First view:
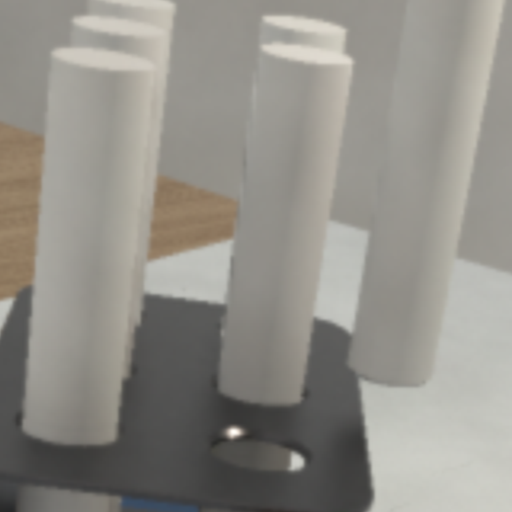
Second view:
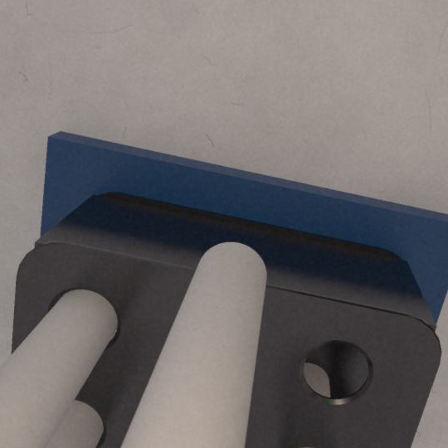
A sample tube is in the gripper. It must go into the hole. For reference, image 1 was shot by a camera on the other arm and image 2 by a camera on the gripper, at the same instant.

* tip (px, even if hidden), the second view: (232, 273)
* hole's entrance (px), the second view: (336, 373)
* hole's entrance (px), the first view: (258, 449)
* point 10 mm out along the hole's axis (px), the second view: (338, 393)
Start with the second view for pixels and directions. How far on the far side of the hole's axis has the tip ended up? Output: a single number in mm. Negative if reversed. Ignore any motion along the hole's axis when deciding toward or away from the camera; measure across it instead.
-29
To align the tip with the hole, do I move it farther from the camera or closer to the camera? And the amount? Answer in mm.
29 mm farther
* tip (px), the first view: (388, 374)
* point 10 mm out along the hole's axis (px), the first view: (266, 395)
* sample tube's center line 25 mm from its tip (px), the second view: (220, 319)
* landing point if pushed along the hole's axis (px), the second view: (234, 264)
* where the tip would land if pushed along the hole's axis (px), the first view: (383, 406)
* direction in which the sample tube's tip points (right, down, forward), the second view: [0.05, -0.36, 0.93]
